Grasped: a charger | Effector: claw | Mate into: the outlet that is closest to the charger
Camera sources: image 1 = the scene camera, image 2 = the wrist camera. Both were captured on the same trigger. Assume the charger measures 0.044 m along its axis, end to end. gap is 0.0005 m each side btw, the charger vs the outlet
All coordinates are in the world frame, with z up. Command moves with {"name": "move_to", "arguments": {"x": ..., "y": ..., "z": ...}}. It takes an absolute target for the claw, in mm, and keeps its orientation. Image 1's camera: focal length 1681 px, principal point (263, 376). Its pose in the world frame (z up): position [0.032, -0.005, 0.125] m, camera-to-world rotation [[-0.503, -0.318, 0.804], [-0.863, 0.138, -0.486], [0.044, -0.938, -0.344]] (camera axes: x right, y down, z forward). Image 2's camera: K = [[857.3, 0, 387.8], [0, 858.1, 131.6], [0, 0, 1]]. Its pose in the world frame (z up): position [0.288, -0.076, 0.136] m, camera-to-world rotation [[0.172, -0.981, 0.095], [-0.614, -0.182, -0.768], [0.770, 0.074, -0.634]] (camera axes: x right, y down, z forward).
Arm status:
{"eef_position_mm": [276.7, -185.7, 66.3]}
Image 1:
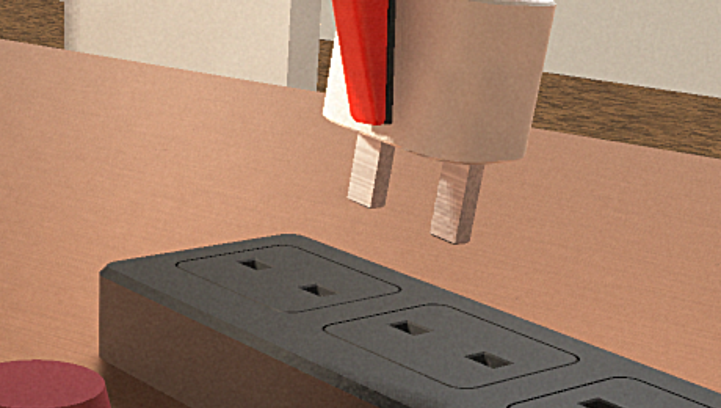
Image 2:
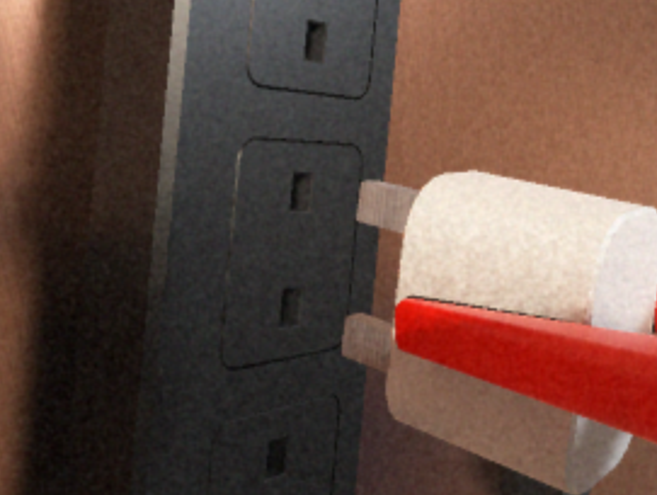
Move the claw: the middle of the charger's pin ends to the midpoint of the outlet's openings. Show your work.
Now at [276.7, -185.7, 66.3]
Move by [-0.5, -11.9, -25.4]
x: 276.7 - 0.5 = 276.2
y: -185.7 - 11.9 = -197.6
z: 66.3 - 25.4 = 40.9
=> {"name": "move_to", "arguments": {"x": 276.2, "y": -197.6, "z": 40.9}}
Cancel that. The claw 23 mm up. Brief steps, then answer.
Now at [276.7, -185.7, 66.3]
Move by [0.0, 0.0, 23.0]
x: 276.7 + 0.0 = 276.7
y: -185.7 + 0.0 = -185.7
z: 66.3 + 23.0 = 89.3
=> {"name": "move_to", "arguments": {"x": 276.7, "y": -185.7, "z": 89.3}}
